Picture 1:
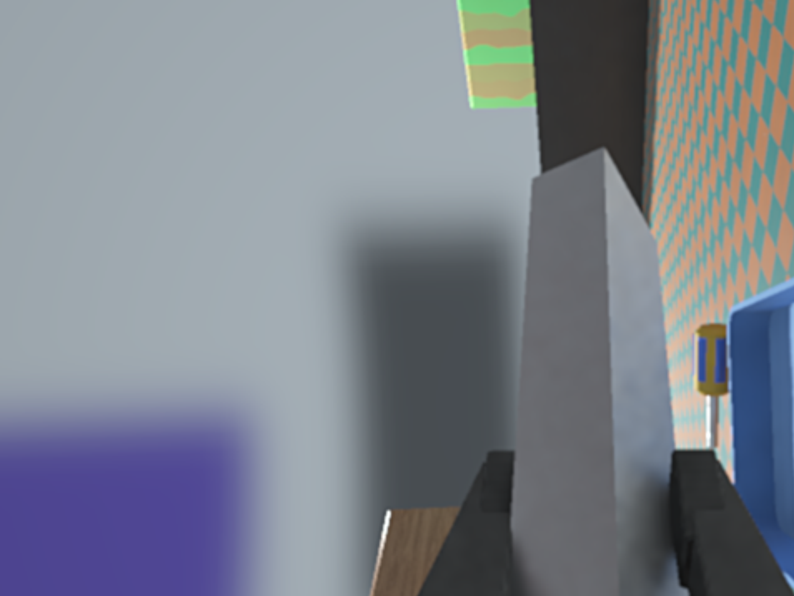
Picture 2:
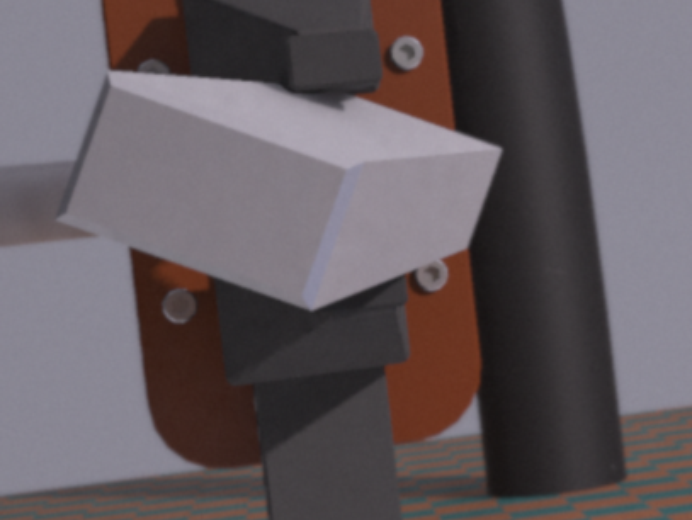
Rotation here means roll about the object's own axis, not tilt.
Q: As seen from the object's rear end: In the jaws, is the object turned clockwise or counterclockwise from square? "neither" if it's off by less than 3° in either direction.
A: Counterclockwise
